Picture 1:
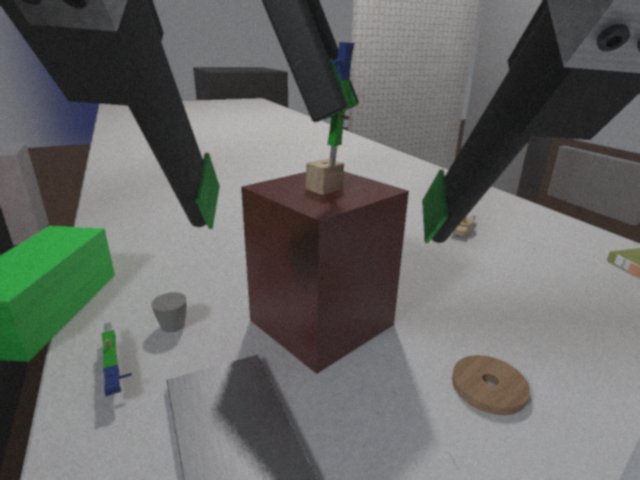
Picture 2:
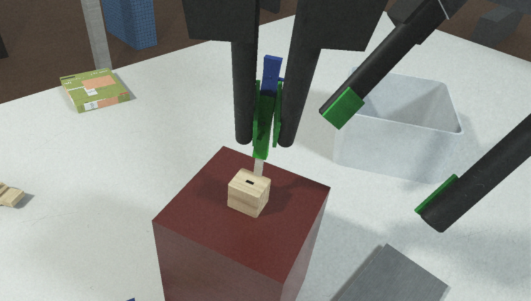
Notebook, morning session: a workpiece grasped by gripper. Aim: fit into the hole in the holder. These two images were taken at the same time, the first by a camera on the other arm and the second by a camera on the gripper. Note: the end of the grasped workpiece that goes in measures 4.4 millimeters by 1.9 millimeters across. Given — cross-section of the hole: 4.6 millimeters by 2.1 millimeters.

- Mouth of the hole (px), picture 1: (325, 163)
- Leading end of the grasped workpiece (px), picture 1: (331, 165)
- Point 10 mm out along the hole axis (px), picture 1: (325, 146)
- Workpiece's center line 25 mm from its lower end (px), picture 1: (337, 122)
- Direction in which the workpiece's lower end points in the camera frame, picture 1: [-0.10, 0.87, 0.48]
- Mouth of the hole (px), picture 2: (249, 182)
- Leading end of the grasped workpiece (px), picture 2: (257, 174)
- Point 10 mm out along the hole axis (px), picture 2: (251, 168)
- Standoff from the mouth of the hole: 0 mm
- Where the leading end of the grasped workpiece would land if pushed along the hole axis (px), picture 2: (257, 175)
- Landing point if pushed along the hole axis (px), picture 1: (331, 165)

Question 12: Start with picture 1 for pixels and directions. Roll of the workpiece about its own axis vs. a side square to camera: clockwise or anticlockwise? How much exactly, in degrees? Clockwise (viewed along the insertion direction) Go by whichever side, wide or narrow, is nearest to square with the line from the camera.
Hard to tell from this view: somewhere between 51° clockwise and 11° anticlockwise. A closer look or another angle would help.

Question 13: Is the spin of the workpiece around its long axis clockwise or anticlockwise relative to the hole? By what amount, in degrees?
Hard to tell from this view: probably between 14° clockwise and 18° anticlockwise. A closer look or another angle would help.

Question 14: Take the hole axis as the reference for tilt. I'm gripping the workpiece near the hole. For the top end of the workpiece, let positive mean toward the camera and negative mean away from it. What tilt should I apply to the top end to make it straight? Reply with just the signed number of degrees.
-4

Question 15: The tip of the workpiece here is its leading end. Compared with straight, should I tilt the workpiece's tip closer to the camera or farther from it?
Closer to the camera.

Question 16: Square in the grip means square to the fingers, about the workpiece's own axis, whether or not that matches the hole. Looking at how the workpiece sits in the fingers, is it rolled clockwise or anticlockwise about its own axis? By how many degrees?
Unclear from this view: somewhere between 22° clockwise and 11° anticlockwise. I'd look again from closer, or from another side.

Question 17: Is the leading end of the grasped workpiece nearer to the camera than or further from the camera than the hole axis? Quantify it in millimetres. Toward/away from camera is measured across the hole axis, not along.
6 mm nearer

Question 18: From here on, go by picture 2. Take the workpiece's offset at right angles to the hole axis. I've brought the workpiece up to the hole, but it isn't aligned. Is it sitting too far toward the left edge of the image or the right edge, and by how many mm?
The right edge, 4 mm

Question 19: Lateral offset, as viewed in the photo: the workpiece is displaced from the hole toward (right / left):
Right
